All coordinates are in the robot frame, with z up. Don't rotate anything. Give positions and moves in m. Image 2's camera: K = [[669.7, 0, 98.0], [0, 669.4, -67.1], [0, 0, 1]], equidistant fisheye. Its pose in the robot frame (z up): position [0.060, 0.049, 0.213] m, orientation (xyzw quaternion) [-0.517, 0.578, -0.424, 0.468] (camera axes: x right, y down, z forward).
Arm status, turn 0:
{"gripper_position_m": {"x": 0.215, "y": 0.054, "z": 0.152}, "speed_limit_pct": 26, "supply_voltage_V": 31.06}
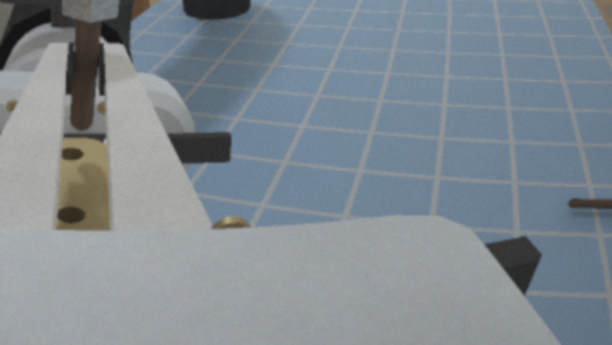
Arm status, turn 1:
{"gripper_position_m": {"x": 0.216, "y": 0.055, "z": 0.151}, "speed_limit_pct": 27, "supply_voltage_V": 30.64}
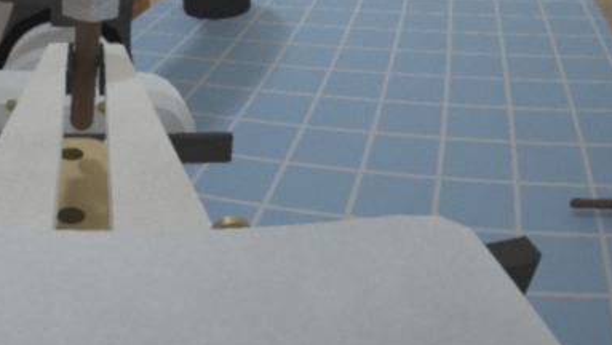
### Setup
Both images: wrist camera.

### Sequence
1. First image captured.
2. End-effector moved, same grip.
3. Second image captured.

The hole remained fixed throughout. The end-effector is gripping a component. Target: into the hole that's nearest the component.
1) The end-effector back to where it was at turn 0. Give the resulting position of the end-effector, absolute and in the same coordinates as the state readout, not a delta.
{"x": 0.215, "y": 0.054, "z": 0.152}

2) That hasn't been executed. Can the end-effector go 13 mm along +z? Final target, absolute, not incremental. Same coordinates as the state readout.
{"x": 0.216, "y": 0.055, "z": 0.164}
